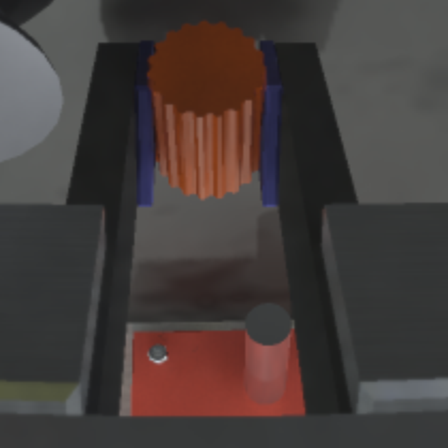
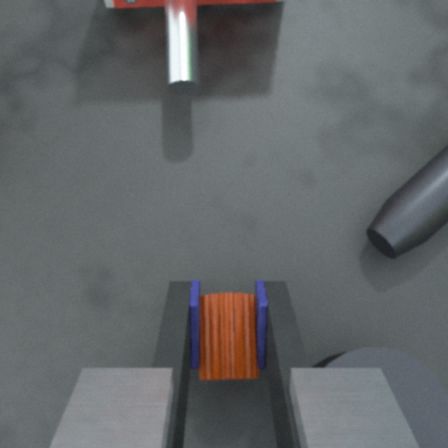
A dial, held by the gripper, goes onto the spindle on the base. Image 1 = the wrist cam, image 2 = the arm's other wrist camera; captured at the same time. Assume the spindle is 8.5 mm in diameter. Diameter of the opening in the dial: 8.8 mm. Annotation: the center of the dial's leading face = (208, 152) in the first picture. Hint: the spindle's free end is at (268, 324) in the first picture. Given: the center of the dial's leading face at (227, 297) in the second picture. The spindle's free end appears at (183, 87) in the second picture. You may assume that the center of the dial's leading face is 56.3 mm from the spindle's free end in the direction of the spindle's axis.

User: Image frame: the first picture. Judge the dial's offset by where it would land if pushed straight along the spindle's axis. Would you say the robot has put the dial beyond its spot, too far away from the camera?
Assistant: Yes
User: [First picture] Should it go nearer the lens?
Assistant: Yes
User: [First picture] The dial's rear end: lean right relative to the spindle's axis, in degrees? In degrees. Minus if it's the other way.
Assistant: 1
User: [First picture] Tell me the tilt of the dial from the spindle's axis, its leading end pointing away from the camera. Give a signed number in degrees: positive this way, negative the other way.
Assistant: 1
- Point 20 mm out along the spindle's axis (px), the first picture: (270, 277)
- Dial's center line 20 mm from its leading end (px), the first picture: (206, 70)
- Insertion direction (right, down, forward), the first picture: [0.04, 0.61, 0.79]
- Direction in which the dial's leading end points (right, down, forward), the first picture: [0.02, 0.60, 0.80]
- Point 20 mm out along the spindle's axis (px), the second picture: (185, 159)
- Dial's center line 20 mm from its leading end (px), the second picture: (229, 376)
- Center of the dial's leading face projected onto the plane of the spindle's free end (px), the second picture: (218, 90)
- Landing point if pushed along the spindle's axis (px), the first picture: (216, 315)
